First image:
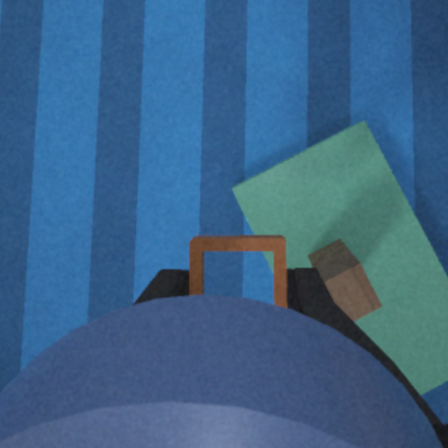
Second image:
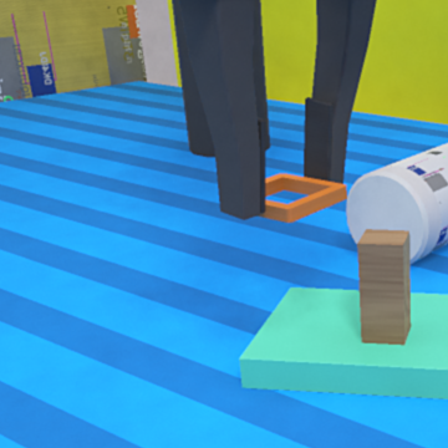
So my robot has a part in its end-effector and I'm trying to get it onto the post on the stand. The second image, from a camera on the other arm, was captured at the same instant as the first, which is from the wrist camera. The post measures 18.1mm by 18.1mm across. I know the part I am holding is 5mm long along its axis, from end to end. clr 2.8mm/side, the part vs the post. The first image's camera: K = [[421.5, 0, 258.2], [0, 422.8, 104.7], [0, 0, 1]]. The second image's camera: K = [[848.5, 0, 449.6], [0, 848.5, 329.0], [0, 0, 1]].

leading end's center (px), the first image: [239, 283]
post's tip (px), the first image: [350, 295]
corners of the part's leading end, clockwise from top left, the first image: [192, 235], [285, 234], [287, 333], [191, 332]
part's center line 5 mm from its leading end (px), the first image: [237, 288]
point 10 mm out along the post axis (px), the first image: [356, 305]
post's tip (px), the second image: [384, 236]
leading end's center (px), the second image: [286, 203]
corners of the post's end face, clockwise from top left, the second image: [366, 229], [409, 230], [402, 245], [357, 243]
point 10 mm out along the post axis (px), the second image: [383, 212]
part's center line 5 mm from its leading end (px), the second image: [284, 190]
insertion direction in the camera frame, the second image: [-0.01, 0.91, 0.42]
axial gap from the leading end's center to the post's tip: 22 mm
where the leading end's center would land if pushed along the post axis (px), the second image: [290, 262]
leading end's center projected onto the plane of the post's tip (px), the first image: [242, 264]
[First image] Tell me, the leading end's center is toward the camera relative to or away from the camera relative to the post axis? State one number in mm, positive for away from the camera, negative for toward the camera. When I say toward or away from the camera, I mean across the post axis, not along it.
-21
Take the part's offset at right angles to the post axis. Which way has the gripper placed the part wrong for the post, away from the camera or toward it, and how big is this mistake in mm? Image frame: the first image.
Toward the camera, 21 mm.
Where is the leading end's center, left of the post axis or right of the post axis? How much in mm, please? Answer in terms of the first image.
38 mm left
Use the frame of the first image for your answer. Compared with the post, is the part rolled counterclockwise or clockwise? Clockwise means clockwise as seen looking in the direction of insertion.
clockwise
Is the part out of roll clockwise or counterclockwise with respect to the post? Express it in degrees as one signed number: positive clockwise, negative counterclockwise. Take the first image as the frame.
26
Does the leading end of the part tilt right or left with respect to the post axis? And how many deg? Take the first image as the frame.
2° right
